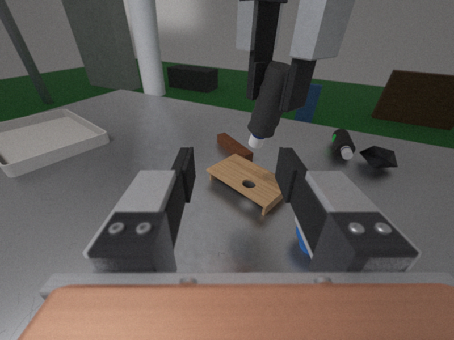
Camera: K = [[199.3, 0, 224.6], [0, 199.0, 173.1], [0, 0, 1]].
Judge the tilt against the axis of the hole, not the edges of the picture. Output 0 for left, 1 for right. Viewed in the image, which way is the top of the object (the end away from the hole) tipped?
1
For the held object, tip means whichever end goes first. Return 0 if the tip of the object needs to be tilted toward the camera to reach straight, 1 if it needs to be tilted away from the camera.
0
